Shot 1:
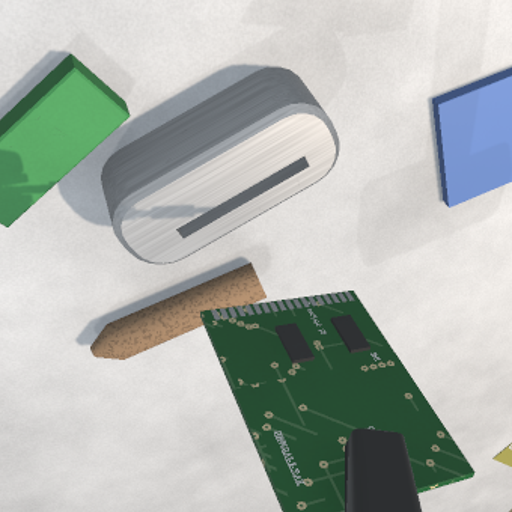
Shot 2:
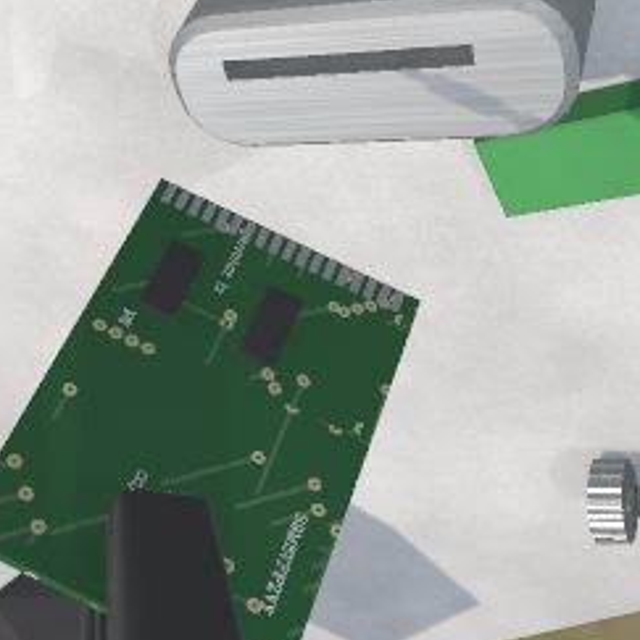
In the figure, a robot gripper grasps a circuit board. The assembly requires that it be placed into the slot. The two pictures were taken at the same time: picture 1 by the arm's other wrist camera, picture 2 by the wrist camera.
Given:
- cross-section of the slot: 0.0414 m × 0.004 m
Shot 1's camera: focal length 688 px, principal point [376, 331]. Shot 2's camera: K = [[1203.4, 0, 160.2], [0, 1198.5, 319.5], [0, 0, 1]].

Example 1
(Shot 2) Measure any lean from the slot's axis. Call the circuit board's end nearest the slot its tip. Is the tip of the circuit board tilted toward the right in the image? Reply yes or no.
yes

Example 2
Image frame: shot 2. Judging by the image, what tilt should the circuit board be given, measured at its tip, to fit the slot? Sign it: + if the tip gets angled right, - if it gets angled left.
-2°

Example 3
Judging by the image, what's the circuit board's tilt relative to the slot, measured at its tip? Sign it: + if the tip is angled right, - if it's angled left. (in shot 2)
2°

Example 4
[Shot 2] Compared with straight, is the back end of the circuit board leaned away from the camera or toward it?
Away from the camera

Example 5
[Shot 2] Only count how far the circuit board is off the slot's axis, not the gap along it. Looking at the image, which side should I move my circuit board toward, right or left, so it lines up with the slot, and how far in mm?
Left, 2.7 mm

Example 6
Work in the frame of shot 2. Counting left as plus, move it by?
2.7 mm

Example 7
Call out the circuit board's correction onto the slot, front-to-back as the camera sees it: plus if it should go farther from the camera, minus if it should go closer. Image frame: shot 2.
+1.6 mm

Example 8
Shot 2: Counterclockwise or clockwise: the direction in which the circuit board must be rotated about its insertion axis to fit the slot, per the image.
counterclockwise

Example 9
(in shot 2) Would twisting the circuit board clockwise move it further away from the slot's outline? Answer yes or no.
Yes
